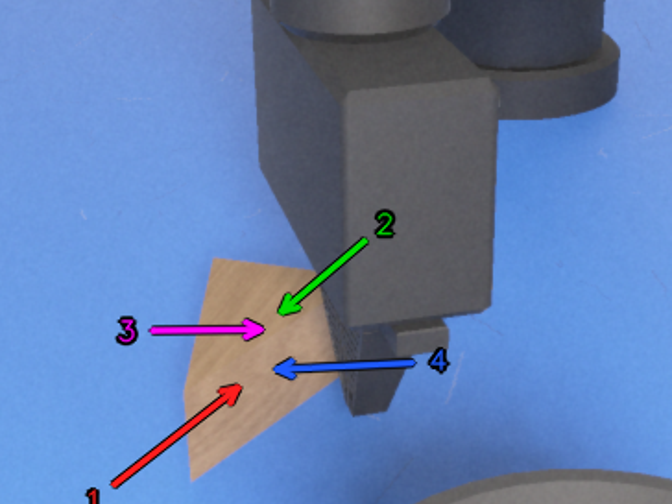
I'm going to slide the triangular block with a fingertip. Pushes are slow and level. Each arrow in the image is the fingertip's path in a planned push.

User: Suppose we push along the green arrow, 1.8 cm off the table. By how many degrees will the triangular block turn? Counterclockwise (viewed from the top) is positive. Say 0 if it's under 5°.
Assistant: 0
